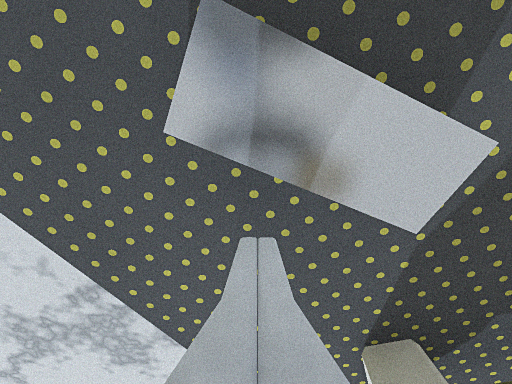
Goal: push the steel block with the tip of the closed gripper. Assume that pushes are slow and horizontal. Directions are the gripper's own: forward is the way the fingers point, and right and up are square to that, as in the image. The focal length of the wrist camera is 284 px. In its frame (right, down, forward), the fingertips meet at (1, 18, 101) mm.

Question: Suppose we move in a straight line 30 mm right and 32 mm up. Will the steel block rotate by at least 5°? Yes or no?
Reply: Yes

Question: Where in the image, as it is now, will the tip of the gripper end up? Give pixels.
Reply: (357, 159)

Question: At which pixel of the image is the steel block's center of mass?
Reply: (322, 124)

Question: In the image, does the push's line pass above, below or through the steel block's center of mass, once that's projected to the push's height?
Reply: Below it
